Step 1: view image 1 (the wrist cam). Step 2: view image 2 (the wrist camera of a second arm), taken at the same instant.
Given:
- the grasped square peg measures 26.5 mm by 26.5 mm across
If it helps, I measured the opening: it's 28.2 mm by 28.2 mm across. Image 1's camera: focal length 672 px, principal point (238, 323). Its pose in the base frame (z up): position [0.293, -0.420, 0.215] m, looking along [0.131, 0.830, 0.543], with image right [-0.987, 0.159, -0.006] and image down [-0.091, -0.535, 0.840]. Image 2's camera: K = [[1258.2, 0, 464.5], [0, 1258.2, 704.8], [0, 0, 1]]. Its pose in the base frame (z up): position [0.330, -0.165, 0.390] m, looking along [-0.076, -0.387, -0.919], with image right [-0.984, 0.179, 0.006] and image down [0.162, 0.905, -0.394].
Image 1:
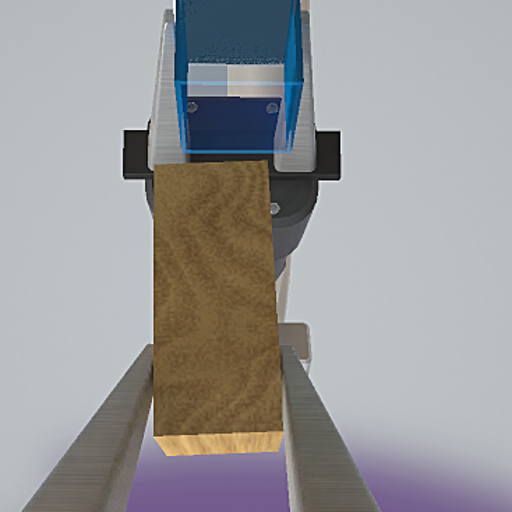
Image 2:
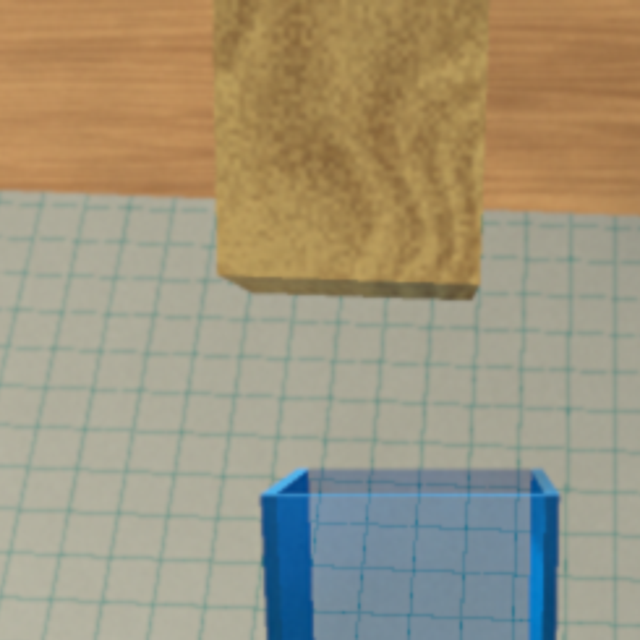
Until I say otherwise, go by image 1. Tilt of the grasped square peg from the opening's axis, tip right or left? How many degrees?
left, 1.8°
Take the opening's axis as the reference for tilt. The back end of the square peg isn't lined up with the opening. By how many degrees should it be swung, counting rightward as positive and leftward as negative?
-1.8°
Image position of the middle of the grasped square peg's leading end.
(213, 191)
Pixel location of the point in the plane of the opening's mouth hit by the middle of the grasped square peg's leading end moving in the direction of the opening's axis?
(213, 120)
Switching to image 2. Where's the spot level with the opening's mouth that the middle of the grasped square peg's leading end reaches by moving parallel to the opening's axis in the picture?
(360, 480)
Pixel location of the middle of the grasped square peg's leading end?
(356, 289)
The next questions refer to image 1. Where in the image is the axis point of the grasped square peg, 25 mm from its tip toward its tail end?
(216, 283)
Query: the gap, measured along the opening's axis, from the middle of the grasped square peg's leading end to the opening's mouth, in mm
21.0 mm
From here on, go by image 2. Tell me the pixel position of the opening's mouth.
(415, 480)
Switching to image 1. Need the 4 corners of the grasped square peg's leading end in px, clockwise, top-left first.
(153, 164), (267, 160), (264, 215), (166, 219)
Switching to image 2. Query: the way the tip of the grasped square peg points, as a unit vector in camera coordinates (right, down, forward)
[-0.03, 0.97, 0.25]
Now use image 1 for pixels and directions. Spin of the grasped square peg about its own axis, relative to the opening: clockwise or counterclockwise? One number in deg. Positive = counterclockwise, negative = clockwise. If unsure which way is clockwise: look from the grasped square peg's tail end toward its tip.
1.6
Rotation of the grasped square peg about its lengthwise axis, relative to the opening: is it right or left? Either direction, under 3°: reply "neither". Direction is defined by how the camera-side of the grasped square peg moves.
neither
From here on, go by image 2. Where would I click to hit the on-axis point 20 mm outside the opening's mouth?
(413, 299)
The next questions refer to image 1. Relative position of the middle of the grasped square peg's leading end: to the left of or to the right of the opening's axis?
left
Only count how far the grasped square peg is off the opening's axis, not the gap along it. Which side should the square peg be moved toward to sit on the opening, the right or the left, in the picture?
right
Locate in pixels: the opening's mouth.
(237, 120)
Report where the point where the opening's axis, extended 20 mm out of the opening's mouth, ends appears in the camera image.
(238, 188)
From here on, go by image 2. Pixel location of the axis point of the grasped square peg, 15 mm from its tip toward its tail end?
(357, 143)
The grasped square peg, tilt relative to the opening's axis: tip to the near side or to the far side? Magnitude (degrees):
near side, 1.2°
